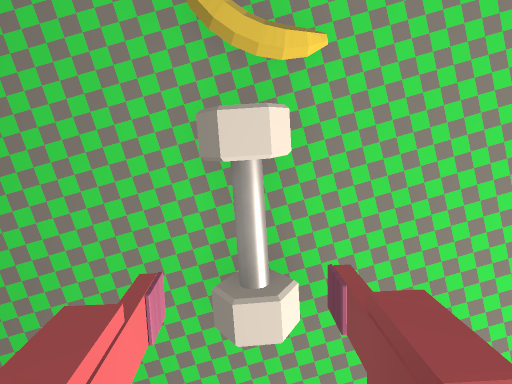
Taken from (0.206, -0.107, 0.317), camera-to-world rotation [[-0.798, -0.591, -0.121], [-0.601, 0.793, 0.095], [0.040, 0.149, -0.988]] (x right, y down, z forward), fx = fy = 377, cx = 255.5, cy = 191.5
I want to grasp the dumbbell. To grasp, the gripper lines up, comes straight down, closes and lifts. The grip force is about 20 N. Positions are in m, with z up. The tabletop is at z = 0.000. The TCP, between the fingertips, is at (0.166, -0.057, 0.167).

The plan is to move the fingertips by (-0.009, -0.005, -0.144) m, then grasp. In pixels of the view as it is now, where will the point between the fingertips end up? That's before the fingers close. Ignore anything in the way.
(256, 218)

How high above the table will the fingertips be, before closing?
0.023 m

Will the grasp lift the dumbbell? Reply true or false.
true

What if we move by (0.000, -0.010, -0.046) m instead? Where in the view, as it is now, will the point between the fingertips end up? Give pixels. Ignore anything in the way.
(256, 240)

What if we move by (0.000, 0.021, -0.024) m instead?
(219, 302)

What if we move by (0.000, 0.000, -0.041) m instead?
(245, 258)

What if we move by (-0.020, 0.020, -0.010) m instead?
(254, 339)

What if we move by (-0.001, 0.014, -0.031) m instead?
(231, 287)

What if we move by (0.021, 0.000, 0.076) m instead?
(172, 380)

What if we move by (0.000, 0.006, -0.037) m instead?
(238, 268)

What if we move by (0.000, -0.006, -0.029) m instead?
(252, 256)
